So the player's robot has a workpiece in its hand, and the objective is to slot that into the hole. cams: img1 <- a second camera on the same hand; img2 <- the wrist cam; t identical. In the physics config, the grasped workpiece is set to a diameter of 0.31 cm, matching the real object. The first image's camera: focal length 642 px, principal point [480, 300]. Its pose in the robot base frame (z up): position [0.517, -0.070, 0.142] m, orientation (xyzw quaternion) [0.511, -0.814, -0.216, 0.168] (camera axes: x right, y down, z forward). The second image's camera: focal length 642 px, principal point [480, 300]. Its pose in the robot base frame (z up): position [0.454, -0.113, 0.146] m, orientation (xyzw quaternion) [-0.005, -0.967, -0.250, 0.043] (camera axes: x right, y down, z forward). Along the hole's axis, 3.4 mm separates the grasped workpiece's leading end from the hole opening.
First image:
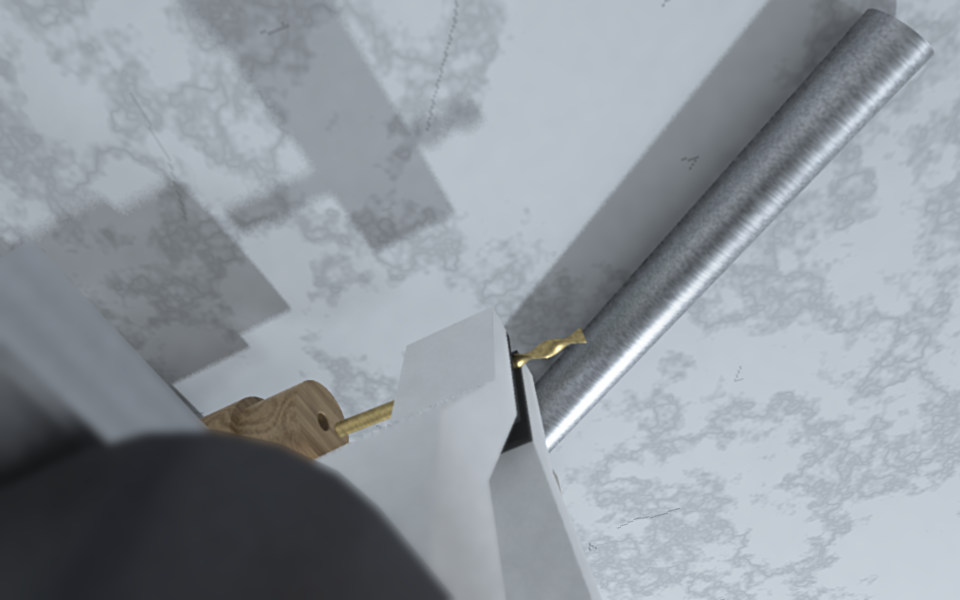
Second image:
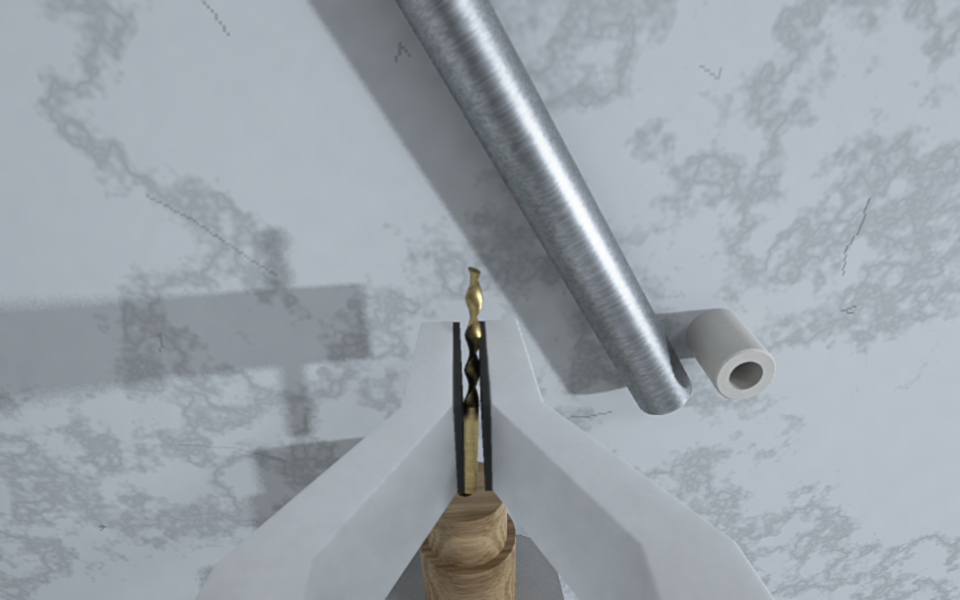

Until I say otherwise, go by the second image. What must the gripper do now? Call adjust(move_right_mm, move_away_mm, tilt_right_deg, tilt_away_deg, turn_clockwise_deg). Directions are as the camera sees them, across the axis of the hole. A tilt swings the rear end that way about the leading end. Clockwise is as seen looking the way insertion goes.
adjust(-0.9, 3.6, -3, 0, 0)
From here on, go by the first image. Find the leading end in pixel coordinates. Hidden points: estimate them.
[338, 430]
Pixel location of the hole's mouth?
[323, 421]
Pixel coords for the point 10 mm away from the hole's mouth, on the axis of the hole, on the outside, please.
[366, 402]
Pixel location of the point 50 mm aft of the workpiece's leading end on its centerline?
[575, 337]
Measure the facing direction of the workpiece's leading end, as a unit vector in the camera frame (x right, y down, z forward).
[-0.91, 0.37, 0.17]
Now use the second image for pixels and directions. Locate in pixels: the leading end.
[469, 489]
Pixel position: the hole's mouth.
[465, 489]
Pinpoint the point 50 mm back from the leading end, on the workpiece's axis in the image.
[474, 278]
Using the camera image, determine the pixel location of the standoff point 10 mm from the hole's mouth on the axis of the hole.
[463, 454]
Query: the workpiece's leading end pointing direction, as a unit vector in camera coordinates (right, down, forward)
[-0.02, 0.88, 0.48]
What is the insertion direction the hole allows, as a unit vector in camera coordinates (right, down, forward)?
[0.02, 0.87, 0.49]
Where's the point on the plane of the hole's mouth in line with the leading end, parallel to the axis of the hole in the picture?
[470, 501]
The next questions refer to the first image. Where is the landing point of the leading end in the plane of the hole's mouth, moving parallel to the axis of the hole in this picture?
[323, 436]
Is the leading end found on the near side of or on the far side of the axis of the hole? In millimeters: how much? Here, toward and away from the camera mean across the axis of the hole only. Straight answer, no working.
Near side, 2.5 mm
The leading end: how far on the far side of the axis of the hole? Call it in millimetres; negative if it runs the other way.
-2.5
